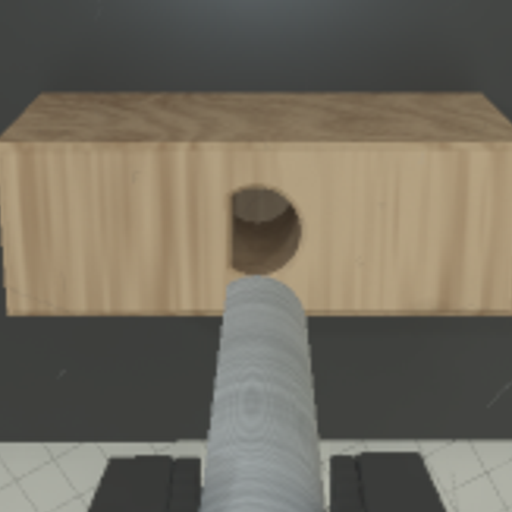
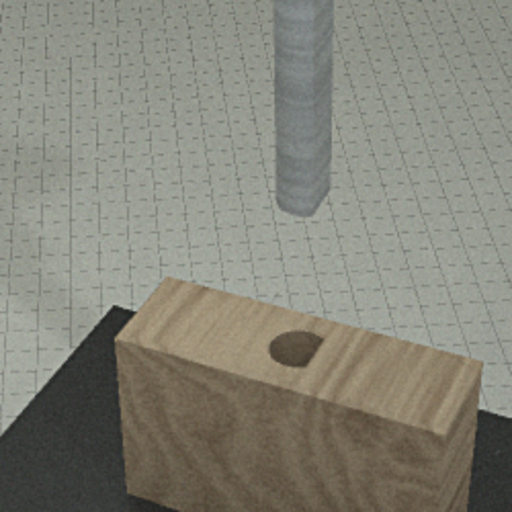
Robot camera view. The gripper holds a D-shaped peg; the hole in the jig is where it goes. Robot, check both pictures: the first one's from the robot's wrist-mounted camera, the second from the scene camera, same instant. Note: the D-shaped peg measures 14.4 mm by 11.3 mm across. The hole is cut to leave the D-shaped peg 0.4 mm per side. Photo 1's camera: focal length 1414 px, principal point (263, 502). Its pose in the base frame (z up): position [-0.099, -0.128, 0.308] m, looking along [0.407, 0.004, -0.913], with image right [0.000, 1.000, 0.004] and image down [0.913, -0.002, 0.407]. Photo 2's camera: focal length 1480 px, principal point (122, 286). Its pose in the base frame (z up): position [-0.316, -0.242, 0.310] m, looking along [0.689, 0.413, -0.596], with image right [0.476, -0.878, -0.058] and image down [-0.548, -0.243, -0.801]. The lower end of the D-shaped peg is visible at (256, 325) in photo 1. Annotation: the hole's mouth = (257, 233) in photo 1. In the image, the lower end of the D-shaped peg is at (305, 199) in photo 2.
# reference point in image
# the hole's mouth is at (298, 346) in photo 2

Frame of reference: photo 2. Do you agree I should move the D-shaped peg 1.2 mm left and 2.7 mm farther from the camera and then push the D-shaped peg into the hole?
Not yet. That move goes the wrong way. Tilt the D-shaped peg's back end 3 deg farther from the camera, pivoting on its tip. Shift the D-shaped peg 1.2 mm left and 2.7 mm closer to the camera. Then push it straight in.
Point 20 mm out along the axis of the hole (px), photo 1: (257, 263)
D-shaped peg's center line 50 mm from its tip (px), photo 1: (253, 436)
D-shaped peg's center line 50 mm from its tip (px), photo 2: (306, 14)
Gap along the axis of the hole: 43.5 mm
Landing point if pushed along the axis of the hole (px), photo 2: (303, 340)
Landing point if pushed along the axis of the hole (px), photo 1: (256, 250)
